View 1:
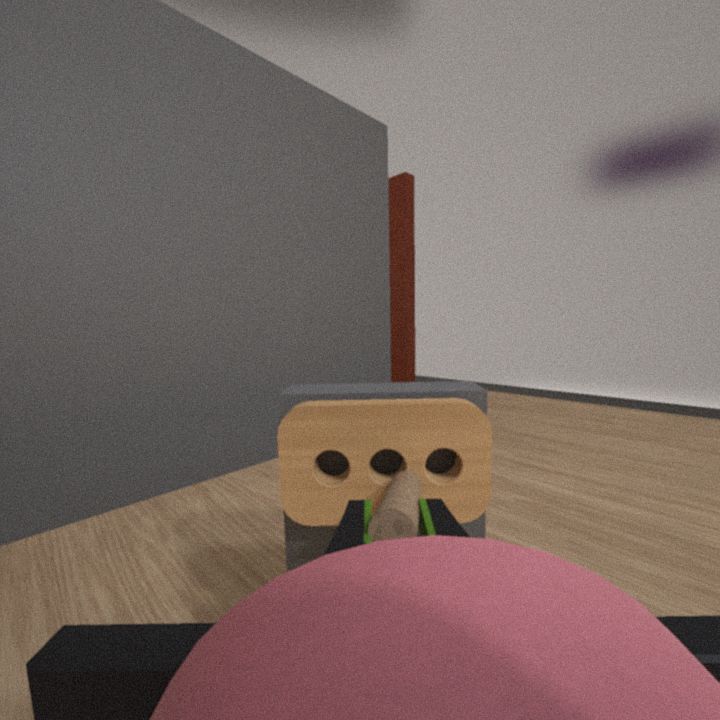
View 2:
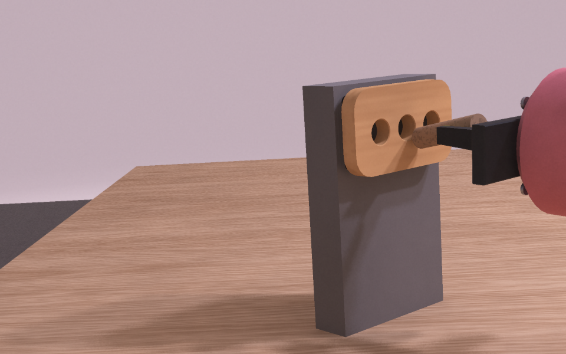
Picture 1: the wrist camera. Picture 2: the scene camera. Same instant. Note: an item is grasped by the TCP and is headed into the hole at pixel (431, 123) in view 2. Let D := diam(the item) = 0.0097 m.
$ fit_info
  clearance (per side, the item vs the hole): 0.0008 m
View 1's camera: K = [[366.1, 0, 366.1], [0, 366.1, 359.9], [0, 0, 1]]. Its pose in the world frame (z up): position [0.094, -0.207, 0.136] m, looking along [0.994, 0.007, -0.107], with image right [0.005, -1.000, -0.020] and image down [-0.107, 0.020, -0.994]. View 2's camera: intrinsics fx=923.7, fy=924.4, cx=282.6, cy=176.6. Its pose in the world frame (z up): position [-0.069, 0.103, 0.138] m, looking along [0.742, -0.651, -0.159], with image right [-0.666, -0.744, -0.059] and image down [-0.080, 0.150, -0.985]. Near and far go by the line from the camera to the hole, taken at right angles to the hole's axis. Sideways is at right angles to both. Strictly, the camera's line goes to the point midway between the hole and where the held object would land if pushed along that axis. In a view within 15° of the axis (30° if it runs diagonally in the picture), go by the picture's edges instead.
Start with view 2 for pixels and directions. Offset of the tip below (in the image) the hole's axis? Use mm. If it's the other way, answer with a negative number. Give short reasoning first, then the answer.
Tip at (420, 138), hole at (431, 123)
Gap along the axis ≈ 2.9 mm
Pushed straight in, it lands at (415, 137)
Its miss has a component of 15.2 px down in the image
Scale that way ≈ 2.19 px/mm
Offset = 15.2 / 2.19 = 6.9 mm
Final answer: +6.9

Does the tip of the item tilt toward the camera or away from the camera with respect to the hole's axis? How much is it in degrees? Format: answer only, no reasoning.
12° away

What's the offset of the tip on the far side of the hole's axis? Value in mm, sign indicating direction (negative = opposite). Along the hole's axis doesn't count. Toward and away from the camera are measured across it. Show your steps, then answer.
View 2: tip at (420, 138), hole at (431, 123)
View 1: tip at (406, 487), hole at (443, 466)
Let g be the gap along the axis, d the offset away from view 2's camera, and s the offset downward in view 2
s ≈ 6.9 mm
In view 2 it looks -4.7 mm out along the axis: 0.78 g + 0.63 d - 0.01 s = -4.7
In view 1 it looks -12.9 mm across the axis (right is positive): 0.82 d - 0.57 s = -12.9
Solving: g = 2.9 mm, d = -10.9 mm
Final answer: -10.9
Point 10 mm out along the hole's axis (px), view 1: (450, 480)
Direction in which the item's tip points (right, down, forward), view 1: [0.18, 0.10, 0.98]
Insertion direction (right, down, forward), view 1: [0.01, -0.11, 0.99]
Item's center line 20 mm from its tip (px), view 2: (449, 131)
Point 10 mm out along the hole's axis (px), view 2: (449, 124)
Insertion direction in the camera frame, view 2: [-0.67, -0.08, 0.74]
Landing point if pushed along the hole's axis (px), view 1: (405, 483)

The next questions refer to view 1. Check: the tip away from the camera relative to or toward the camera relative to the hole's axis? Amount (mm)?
1.1 mm away

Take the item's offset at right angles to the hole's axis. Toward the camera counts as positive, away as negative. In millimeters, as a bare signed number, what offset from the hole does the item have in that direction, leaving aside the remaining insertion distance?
-1.1
